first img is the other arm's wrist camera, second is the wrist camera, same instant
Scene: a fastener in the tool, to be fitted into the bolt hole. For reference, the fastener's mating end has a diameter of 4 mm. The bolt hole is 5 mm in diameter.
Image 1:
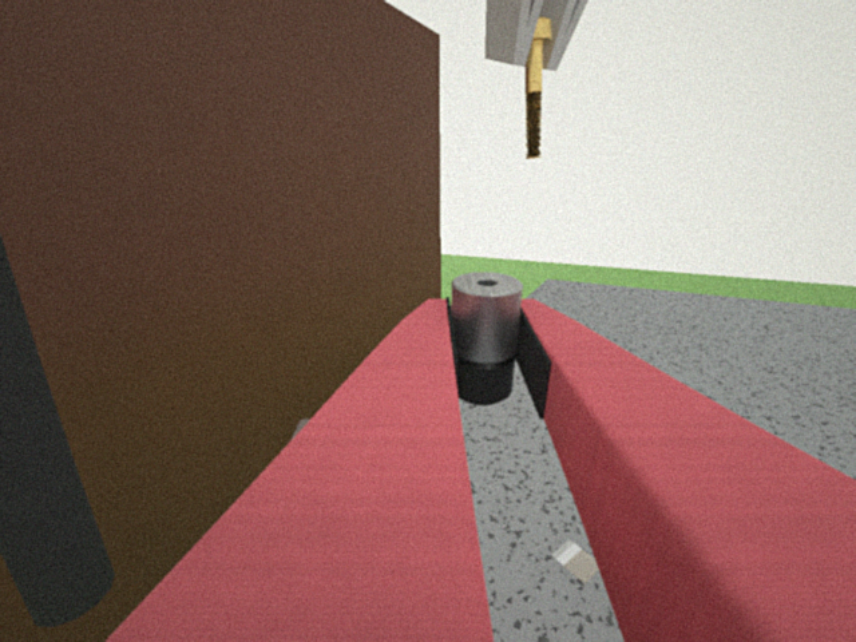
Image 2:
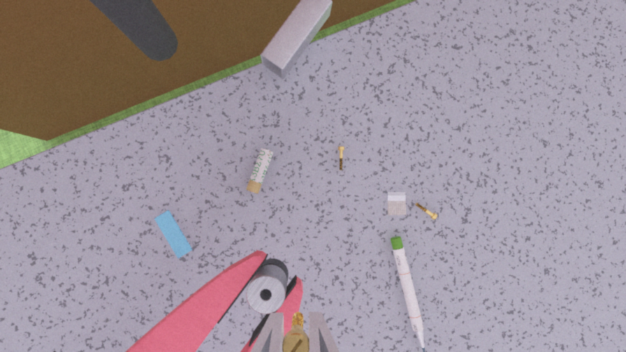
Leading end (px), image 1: (533, 158)
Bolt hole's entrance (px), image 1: (487, 282)
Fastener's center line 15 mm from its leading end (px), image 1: (533, 87)
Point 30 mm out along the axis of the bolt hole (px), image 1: (495, 148)
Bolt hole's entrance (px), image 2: (265, 294)
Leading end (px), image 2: (298, 317)
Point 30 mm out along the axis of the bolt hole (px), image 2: (255, 326)
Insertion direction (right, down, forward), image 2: [-0.02, 0.00, 1.00]
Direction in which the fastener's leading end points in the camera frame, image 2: [-0.02, 0.13, 0.99]
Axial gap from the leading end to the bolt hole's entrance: 27.5 mm
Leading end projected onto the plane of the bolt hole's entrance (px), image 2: (299, 290)
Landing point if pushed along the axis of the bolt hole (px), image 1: (522, 269)
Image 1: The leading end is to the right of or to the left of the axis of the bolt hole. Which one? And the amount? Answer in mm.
8.5 mm right
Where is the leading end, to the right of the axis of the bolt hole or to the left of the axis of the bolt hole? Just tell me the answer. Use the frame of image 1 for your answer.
Right
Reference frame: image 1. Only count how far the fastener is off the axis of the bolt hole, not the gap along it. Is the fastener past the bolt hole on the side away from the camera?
Yes
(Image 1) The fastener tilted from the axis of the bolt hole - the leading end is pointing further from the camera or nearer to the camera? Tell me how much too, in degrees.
5° nearer
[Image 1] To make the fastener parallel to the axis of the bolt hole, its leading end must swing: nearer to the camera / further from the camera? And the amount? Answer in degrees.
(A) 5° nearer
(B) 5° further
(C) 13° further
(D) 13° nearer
B
